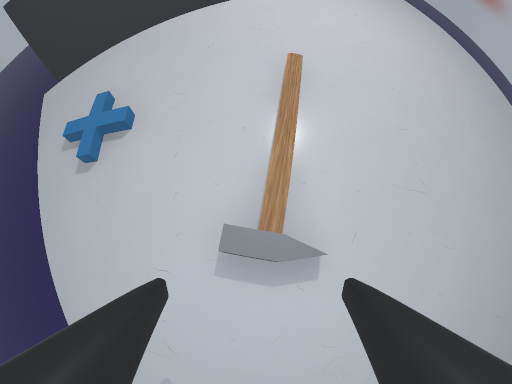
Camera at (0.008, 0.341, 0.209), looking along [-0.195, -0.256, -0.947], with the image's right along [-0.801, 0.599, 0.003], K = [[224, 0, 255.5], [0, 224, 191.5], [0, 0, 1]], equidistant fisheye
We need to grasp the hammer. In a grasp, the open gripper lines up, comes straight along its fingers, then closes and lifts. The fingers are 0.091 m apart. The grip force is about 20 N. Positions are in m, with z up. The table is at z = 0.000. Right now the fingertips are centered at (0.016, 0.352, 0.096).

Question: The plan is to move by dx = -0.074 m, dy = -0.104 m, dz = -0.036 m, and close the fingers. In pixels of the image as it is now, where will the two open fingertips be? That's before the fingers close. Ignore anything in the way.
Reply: (197, 120) and (306, 120)

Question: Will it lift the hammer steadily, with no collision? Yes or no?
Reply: No

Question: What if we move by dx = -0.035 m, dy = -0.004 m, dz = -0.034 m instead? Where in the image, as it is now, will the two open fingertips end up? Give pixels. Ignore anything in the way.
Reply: (224, 250) and (357, 246)

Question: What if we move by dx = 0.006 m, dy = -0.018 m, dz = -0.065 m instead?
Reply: (179, 267) and (293, 269)

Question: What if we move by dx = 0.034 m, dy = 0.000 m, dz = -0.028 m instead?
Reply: (145, 309) and (284, 318)

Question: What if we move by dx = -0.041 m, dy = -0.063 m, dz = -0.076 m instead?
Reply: (199, 195) and (300, 195)
